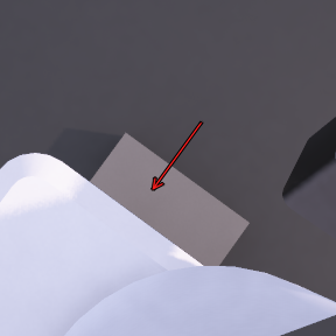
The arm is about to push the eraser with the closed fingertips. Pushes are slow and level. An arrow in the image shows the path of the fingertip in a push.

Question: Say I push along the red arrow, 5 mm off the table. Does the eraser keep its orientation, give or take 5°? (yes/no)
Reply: no
